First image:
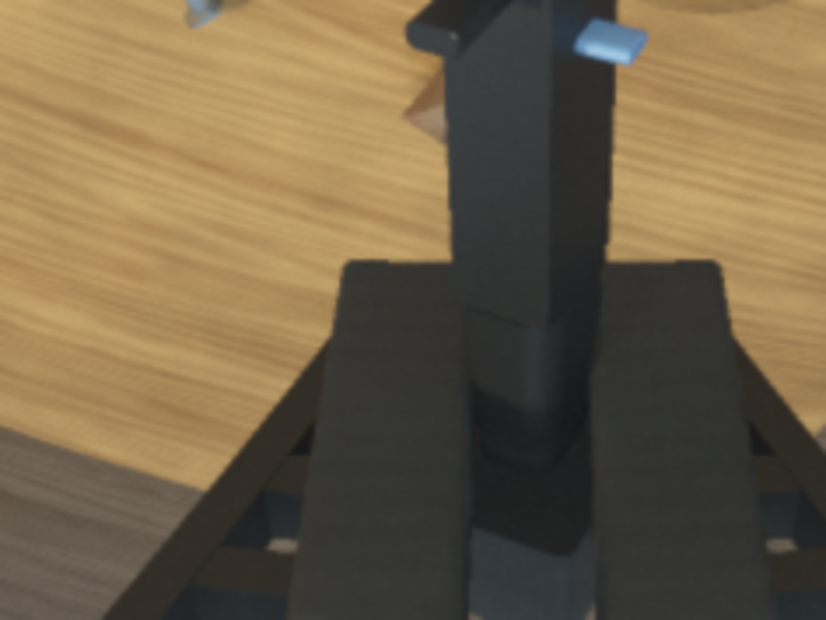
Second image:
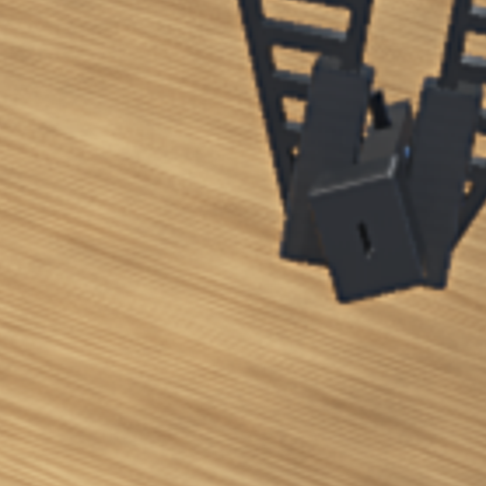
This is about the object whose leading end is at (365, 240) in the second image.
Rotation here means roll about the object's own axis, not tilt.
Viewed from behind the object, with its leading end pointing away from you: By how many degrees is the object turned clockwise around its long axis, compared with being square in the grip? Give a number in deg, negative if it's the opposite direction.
26

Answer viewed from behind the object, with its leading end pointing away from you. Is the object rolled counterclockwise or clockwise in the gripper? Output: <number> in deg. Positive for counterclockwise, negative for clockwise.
-26

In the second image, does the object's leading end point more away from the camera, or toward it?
Toward

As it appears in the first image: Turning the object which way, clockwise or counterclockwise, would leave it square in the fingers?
Counterclockwise

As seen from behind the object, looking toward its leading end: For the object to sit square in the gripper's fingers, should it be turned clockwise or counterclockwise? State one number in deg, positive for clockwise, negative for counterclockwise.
-26

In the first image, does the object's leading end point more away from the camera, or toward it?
Away
